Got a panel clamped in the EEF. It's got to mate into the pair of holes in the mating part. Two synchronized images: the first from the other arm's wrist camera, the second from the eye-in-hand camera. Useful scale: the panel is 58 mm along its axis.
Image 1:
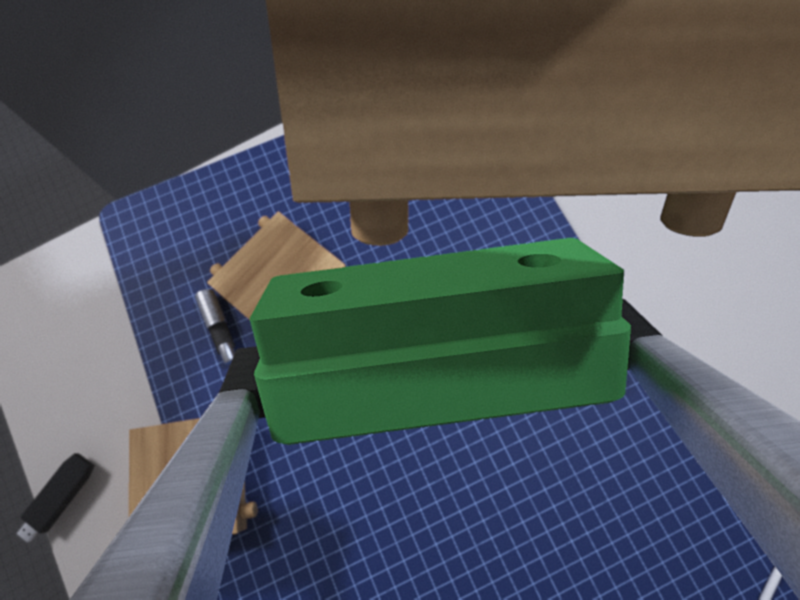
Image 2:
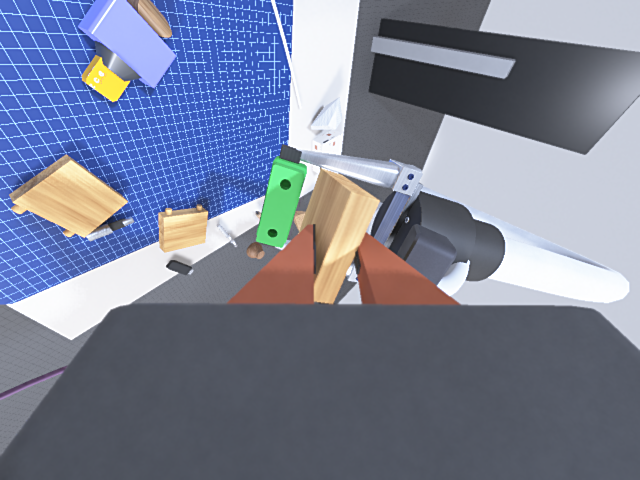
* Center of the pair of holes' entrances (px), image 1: (430, 274)
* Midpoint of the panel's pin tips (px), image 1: (535, 231)
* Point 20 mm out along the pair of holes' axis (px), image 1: (419, 154)
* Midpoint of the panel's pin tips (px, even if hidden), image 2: (313, 210)
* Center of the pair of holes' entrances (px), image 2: (278, 210)
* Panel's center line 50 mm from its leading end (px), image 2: (335, 246)
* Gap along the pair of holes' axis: 12 mm
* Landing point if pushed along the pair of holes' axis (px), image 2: (313, 204)
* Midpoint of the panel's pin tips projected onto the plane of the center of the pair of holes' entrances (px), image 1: (535, 317)
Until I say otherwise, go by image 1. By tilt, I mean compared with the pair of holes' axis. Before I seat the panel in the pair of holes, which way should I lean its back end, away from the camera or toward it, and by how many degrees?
Away from the camera, by 9 degrees.
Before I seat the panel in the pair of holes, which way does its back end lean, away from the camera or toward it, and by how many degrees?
Toward the camera, by 9 degrees.
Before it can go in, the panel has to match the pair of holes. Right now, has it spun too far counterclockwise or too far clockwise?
clockwise
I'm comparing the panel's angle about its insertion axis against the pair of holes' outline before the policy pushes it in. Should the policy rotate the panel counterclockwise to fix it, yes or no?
Yes.
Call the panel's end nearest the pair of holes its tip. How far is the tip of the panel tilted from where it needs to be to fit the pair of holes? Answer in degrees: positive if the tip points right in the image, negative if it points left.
-7°
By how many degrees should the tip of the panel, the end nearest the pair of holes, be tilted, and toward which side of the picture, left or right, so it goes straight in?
7° to the right
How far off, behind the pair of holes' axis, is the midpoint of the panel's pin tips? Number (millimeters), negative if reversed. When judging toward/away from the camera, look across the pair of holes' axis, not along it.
-19
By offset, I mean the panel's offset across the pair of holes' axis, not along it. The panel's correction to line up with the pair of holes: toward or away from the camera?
Away
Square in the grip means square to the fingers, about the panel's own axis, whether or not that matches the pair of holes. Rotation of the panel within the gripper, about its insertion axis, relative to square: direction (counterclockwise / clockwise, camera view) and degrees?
clockwise, 18°
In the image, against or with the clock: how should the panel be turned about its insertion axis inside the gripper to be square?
against the clock
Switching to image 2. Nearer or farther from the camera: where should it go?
farther
